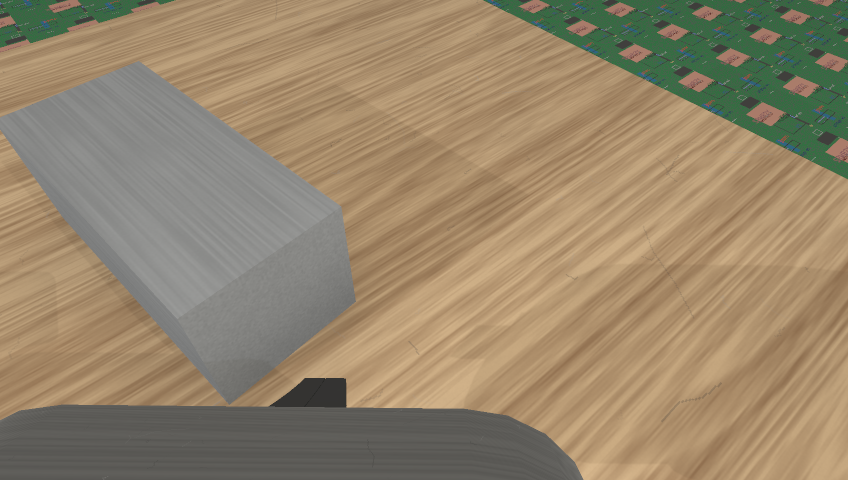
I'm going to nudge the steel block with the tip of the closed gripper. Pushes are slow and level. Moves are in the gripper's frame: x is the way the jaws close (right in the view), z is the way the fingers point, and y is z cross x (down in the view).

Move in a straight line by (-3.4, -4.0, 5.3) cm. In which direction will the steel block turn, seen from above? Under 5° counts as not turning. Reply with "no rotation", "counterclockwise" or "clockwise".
counterclockwise

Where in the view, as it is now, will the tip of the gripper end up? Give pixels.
(252, 206)

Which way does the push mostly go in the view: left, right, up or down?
up

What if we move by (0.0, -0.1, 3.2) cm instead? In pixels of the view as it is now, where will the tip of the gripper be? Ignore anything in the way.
(344, 338)

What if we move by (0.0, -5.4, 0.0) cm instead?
(320, 178)

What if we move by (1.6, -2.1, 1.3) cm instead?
(392, 296)

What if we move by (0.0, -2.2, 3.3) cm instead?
(343, 275)

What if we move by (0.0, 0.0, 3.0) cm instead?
(343, 345)

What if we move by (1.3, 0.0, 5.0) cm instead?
(390, 322)
